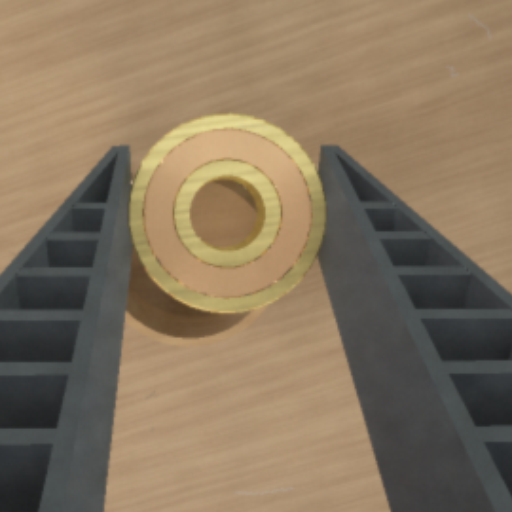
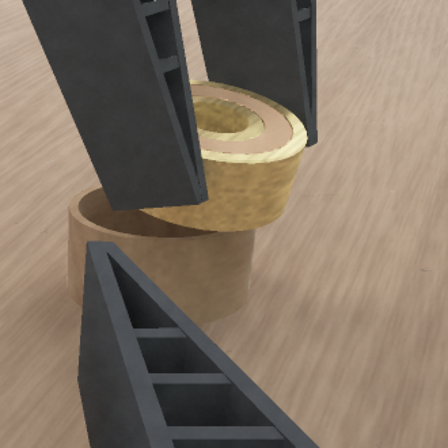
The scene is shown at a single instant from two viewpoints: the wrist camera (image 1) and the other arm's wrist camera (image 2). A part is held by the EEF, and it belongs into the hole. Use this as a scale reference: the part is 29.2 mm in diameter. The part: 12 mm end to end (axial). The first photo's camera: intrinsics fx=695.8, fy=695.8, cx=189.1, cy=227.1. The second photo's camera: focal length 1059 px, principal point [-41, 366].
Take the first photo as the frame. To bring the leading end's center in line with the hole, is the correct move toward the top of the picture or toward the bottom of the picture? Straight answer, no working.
Down
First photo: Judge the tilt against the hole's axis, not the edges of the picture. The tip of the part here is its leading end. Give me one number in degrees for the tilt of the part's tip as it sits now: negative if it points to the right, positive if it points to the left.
+2.1°
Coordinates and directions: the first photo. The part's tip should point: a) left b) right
b
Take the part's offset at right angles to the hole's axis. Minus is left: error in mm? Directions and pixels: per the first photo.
6 mm
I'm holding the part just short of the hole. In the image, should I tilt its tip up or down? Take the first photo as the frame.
Up
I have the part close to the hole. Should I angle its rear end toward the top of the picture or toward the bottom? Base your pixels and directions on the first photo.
Bottom
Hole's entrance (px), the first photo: [188, 260]
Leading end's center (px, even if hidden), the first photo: [223, 213]
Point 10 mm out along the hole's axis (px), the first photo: [186, 277]
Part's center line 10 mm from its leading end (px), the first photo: [226, 213]
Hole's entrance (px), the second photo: [161, 206]
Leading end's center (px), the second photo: [196, 184]
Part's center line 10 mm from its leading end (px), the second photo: [211, 128]
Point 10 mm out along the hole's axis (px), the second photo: [165, 151]
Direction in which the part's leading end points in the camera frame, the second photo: [-0.09, 0.78, 0.62]
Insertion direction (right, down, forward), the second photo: [0.03, 0.88, 0.47]
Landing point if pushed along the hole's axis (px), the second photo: [192, 229]
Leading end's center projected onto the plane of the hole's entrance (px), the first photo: [222, 203]
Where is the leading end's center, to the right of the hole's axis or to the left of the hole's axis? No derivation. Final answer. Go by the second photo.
Right
